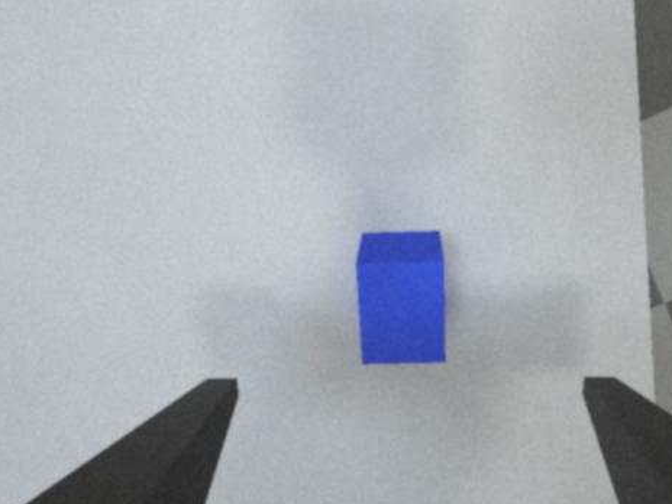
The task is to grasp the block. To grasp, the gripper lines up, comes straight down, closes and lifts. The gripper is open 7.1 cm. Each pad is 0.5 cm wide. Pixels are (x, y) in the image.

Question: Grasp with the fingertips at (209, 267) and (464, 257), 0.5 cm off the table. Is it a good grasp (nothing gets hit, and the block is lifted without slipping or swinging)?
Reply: Yes
